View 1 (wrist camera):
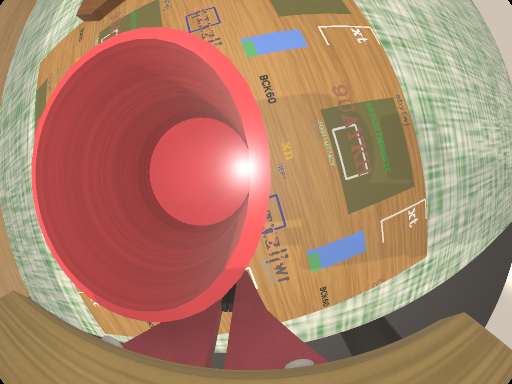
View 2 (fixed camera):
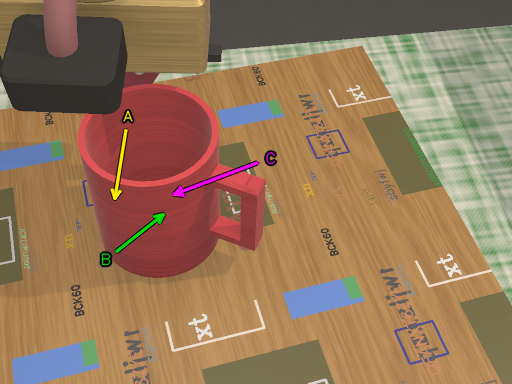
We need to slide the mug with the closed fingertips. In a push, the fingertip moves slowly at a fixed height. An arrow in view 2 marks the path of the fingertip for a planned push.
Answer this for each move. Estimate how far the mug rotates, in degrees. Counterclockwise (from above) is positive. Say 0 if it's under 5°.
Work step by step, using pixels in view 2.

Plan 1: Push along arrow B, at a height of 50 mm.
Center of mass: (166, 193)
Path: (116, 251) to (163, 214)
Looking along the push, its line passes 18 mm right of the center of mass.
Pushing on the right turns it counterclockwise.
Answer: 9
